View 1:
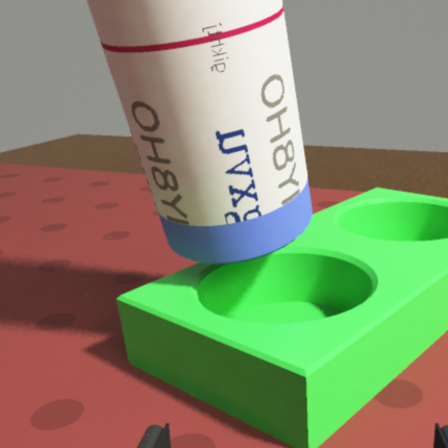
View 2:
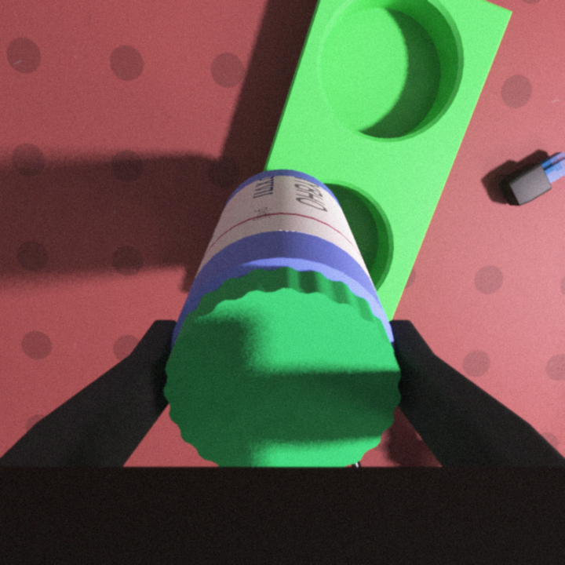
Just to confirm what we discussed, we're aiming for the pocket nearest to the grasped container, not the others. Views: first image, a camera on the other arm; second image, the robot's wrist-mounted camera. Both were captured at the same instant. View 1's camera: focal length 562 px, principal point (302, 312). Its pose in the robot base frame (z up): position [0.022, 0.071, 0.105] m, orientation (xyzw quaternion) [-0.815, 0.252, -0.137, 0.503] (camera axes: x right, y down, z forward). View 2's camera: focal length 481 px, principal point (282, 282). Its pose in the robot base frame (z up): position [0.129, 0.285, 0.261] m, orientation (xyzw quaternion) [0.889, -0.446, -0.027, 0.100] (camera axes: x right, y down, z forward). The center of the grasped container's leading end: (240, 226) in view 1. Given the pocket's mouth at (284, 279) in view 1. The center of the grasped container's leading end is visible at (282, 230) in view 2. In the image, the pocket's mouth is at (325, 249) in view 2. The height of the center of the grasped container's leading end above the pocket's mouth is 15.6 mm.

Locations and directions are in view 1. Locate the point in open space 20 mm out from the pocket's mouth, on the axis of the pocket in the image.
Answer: (282, 229)
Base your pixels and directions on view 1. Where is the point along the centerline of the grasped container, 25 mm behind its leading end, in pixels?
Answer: (226, 167)
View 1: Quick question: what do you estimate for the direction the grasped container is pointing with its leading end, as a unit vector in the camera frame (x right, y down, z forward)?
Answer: [0.14, 0.78, 0.61]
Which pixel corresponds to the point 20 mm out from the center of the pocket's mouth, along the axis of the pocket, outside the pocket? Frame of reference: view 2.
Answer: (330, 255)
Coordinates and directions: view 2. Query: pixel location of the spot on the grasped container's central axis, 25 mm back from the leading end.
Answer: (282, 248)
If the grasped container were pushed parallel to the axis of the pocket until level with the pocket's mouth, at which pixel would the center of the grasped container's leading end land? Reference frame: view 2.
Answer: (281, 227)
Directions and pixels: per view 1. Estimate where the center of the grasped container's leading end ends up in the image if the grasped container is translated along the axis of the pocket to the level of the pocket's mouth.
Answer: (243, 262)
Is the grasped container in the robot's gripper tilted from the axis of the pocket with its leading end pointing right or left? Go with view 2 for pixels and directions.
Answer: right
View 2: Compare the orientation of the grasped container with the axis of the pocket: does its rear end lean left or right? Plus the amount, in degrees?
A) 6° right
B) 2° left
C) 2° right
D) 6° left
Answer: B
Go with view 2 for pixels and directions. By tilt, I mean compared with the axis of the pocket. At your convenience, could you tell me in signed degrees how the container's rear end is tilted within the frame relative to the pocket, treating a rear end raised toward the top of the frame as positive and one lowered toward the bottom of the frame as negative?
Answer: -12°
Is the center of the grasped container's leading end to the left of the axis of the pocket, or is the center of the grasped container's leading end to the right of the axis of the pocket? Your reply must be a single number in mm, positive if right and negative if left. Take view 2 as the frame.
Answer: -22.5
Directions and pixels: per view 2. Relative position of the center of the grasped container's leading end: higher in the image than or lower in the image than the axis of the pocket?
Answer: higher
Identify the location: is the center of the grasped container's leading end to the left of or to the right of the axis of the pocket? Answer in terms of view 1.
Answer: left
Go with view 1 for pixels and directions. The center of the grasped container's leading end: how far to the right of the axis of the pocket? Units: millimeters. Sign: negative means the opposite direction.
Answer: -15.6
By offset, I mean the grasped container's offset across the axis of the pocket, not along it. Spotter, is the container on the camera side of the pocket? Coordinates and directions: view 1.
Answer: No
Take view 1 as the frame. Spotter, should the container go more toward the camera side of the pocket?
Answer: Yes
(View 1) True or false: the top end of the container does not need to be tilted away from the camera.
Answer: False
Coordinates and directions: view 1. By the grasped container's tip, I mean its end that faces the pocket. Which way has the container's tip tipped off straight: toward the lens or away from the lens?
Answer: Away from the lens, by 10°.
